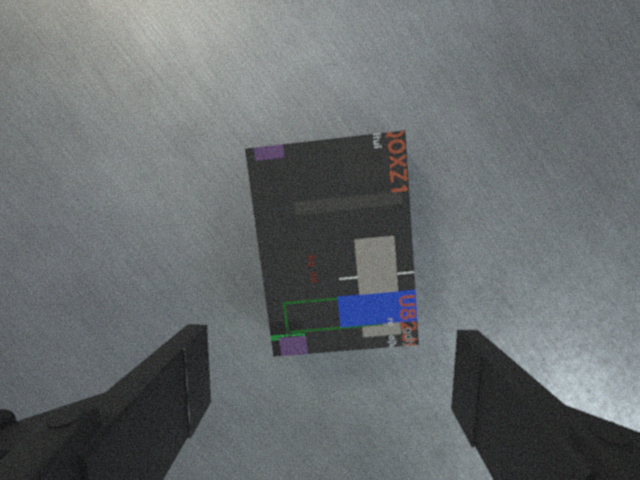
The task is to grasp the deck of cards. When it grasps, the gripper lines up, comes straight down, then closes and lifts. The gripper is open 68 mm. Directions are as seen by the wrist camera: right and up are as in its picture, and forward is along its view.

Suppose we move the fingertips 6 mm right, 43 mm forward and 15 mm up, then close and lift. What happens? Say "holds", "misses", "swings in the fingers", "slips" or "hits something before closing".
holds

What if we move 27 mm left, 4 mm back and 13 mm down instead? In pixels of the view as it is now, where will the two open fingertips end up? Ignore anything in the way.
[107, 418] and [358, 426]

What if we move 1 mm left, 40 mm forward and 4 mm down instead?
[241, 335] and [411, 338]

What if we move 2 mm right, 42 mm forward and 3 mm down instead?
[250, 332] and [416, 335]

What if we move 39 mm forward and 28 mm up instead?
[242, 258] and [413, 260]
